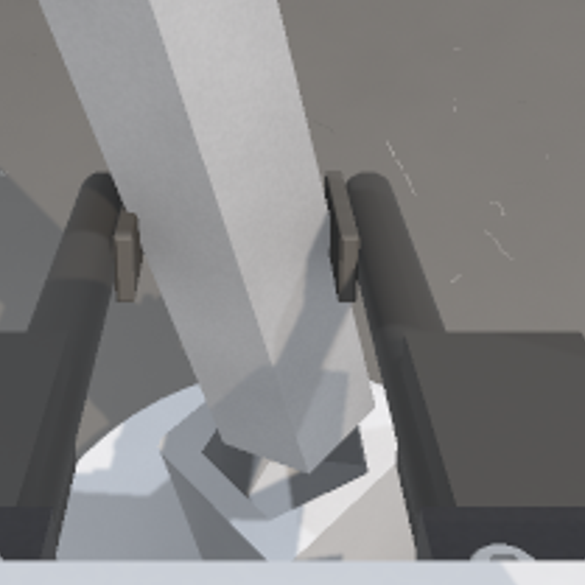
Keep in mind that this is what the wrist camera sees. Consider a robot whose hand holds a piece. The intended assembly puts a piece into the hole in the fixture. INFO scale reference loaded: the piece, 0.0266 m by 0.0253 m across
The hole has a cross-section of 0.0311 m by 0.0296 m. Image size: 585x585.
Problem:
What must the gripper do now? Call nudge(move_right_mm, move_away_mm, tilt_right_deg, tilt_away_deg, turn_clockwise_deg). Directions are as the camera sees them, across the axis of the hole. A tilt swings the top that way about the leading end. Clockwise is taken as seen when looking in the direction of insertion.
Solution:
nudge(-2.7, 3.1, 4, -2, 20)
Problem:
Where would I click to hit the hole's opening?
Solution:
(288, 438)
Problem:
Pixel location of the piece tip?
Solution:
(296, 407)
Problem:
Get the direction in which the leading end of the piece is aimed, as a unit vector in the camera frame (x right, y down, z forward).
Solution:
[0.23, 0.73, 0.64]
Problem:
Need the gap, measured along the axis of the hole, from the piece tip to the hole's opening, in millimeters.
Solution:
13
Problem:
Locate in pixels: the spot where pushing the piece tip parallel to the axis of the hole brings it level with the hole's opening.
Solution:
(305, 449)
